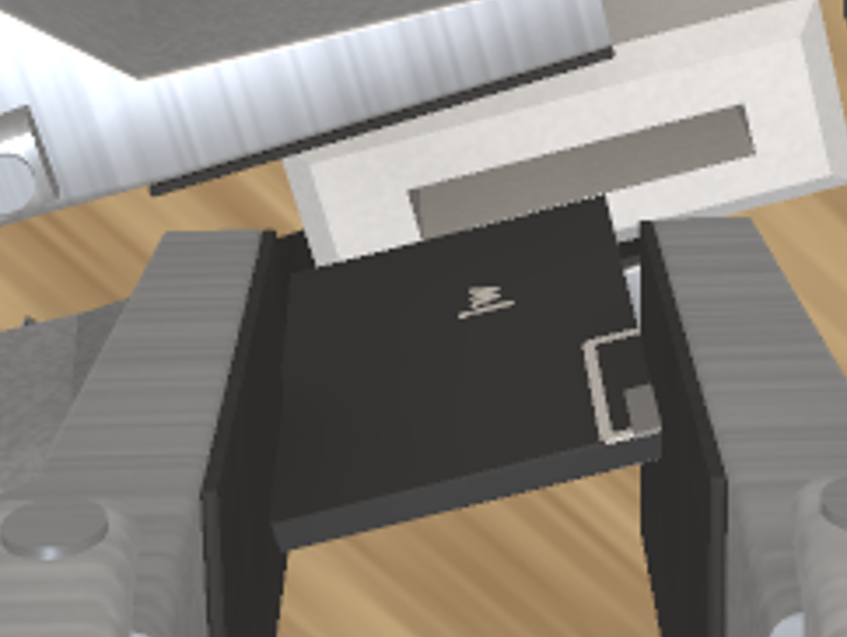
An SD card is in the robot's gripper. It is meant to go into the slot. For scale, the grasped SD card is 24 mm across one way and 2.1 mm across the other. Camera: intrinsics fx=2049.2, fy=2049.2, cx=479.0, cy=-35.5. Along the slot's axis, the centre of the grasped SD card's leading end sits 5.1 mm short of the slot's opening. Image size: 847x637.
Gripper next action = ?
Move the SD card 10.5 mm right and 1.9 mm toward the camera. Then push it straight in.
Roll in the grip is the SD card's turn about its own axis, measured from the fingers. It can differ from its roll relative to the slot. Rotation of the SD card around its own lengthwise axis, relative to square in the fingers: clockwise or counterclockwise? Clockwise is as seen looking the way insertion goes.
Counterclockwise
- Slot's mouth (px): (581,172)
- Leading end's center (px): (450,245)
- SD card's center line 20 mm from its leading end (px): (461,386)
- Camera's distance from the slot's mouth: 15.7 cm
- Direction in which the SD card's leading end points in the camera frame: [-0.05, -0.33, 0.94]
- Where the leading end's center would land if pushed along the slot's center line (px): (448,215)
